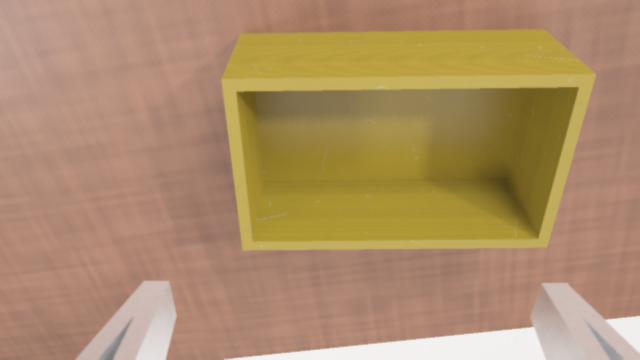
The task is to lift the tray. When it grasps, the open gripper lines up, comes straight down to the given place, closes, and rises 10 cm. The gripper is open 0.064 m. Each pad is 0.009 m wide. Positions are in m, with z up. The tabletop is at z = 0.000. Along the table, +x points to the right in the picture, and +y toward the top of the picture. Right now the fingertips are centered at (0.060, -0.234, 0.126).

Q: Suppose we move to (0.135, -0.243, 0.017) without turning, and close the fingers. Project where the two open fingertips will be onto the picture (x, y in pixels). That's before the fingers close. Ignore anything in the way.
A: (460, 96) and (638, 96)

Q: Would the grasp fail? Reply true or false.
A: false

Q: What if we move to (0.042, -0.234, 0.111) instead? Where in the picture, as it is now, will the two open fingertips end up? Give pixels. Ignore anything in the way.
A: (100, 246) and (421, 247)

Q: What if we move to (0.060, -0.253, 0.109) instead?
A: (204, 306) and (490, 307)
